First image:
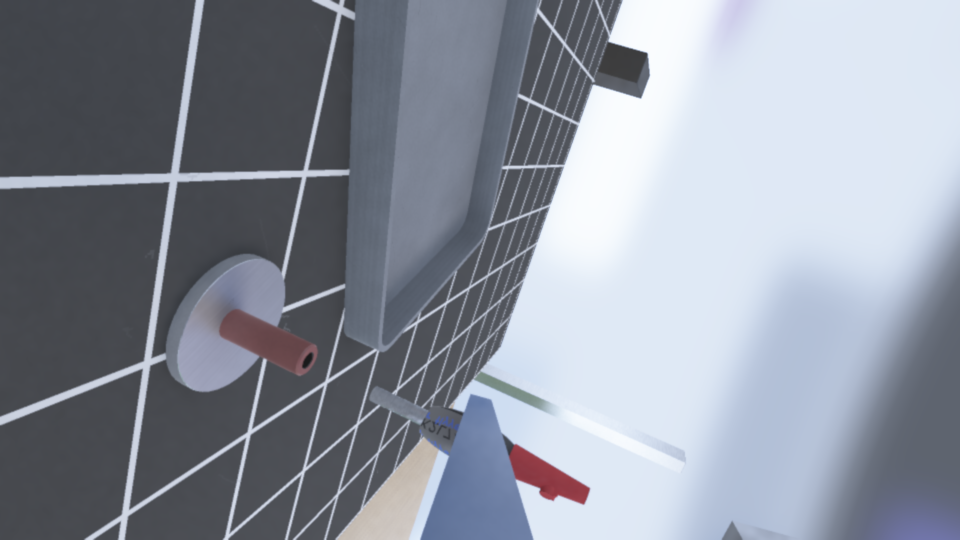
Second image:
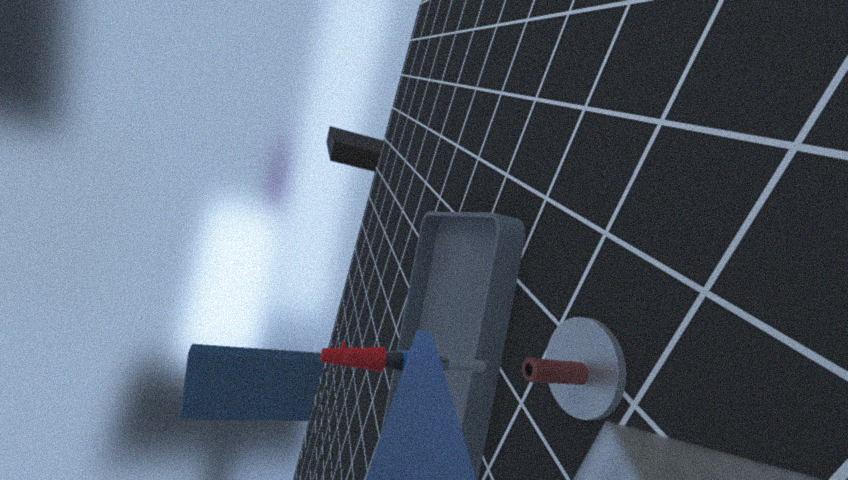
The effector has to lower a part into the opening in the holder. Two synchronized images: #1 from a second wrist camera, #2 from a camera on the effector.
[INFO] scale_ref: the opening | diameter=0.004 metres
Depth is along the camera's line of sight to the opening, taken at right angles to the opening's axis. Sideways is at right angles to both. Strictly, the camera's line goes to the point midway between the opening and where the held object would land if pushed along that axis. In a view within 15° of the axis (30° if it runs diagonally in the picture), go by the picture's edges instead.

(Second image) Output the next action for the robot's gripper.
It's lined up and straight, so slide it straight in.
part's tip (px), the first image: (373, 393)
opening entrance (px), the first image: (308, 360)
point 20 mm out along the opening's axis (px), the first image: (380, 395)
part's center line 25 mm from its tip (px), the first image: (471, 440)
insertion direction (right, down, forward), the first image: [-0.90, -0.36, 0.23]
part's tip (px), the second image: (482, 366)
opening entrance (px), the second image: (528, 369)
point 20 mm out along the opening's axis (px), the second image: (477, 366)
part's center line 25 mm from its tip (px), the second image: (410, 361)
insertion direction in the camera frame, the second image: [0.92, 0.17, 0.35]
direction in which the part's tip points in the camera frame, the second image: [0.92, 0.17, 0.35]
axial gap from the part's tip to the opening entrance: 18.2 mm
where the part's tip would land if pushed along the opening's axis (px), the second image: (528, 369)
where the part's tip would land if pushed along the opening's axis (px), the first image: (307, 361)
